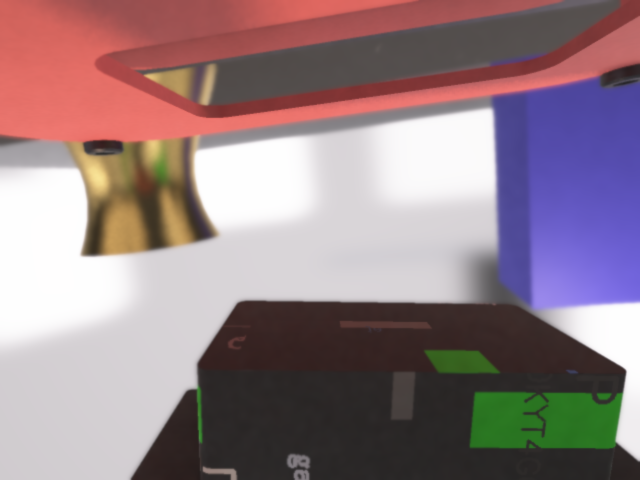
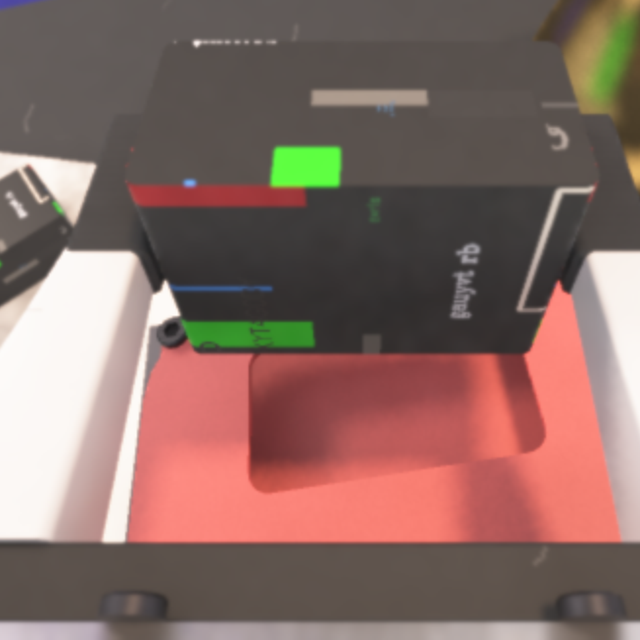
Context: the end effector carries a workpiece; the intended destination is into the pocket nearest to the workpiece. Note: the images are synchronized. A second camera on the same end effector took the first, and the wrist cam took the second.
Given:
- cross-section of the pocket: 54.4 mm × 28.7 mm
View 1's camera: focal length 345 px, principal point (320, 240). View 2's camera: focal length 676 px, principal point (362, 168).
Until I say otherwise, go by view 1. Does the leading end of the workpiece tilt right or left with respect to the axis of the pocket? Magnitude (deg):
right, 8°
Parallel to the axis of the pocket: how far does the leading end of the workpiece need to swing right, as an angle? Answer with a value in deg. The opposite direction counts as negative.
-8
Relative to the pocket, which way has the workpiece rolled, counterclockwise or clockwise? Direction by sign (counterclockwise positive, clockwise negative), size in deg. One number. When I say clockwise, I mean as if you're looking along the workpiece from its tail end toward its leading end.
-6
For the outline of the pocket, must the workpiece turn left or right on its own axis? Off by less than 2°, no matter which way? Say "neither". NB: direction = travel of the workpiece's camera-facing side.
left
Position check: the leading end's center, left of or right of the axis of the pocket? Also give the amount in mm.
0 mm
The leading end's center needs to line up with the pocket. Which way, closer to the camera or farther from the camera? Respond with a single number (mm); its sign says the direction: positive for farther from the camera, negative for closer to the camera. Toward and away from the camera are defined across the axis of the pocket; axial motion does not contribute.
-3
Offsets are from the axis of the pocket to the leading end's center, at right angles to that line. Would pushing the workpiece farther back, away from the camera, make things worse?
Yes
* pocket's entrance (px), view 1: (371, 67)
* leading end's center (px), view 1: (392, 328)
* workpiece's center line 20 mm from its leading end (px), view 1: (386, 452)
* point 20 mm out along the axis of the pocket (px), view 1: (385, 230)
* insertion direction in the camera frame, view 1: [-0.11, -0.98, -0.14]
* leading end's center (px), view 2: (362, 283)
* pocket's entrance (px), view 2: (388, 394)
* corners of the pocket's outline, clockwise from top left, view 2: (248, 348), (510, 305), (552, 449), (247, 497)
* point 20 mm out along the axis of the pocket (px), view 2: (376, 346)
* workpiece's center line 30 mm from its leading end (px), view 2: (362, 150)
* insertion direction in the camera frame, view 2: [0.13, 0.65, 0.75]
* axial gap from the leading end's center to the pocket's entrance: 35 mm
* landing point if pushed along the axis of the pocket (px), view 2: (385, 378)
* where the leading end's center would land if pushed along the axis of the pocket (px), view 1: (370, 76)
